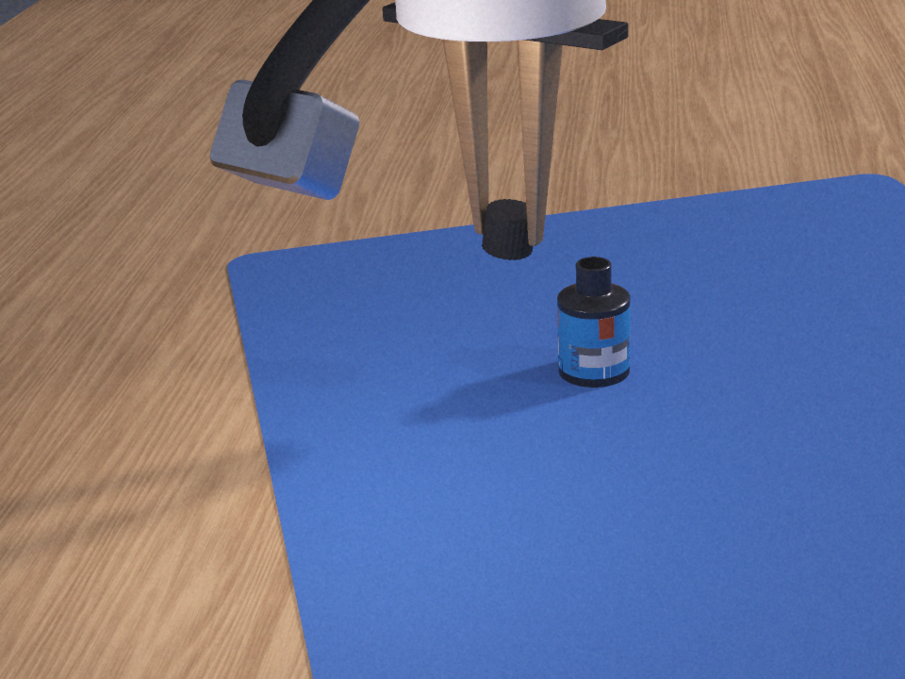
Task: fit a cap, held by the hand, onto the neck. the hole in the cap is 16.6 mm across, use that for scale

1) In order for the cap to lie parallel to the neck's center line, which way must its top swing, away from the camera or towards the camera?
Away
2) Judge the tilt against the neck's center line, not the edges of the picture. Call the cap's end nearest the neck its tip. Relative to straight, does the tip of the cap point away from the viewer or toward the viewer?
away
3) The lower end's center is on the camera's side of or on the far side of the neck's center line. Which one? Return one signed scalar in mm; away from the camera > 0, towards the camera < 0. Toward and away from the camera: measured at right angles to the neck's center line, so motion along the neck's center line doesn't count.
-17.5
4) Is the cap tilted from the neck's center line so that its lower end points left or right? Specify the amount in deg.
Left, 8.8 degrees
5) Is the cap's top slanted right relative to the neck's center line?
Yes
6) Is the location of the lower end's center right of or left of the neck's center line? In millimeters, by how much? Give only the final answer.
Left, 35.6 mm
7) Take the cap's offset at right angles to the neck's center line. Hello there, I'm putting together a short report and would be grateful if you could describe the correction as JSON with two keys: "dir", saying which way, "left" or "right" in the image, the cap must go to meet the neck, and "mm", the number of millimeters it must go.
{"dir": "right", "mm": 35.6}
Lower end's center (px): [507, 247]
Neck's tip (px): [593, 263]
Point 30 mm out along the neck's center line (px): [593, 196]
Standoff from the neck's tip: 15.7 mm
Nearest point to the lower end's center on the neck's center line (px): [593, 229]
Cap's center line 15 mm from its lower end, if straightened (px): [505, 213]
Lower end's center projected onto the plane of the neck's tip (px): [508, 282]
